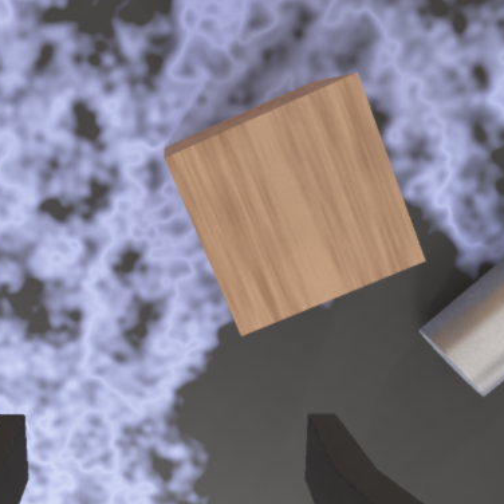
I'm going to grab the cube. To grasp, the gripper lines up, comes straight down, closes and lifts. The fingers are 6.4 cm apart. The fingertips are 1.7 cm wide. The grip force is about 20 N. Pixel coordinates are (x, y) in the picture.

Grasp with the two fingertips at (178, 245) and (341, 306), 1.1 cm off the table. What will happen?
It slips out as the fingers close.
